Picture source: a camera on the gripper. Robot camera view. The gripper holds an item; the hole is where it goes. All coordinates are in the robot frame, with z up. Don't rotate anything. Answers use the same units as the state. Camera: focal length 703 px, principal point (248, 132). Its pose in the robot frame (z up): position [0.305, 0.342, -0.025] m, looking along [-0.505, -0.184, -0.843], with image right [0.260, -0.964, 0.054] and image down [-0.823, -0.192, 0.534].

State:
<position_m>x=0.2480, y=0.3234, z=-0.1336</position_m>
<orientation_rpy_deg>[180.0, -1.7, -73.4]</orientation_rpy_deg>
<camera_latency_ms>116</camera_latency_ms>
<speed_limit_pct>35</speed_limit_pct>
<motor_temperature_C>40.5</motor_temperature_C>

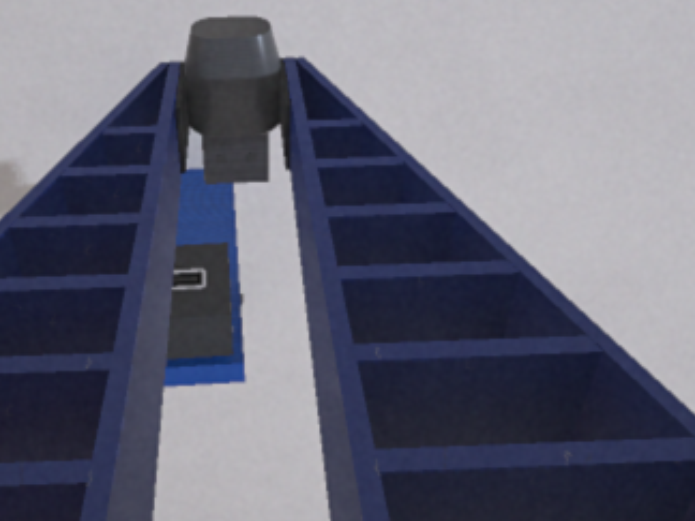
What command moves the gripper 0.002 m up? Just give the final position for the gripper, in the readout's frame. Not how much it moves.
x=0.2480, y=0.3234, z=-0.1316

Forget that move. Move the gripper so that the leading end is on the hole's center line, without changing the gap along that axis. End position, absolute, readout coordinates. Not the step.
x=0.2435, y=0.3387, z=-0.1619
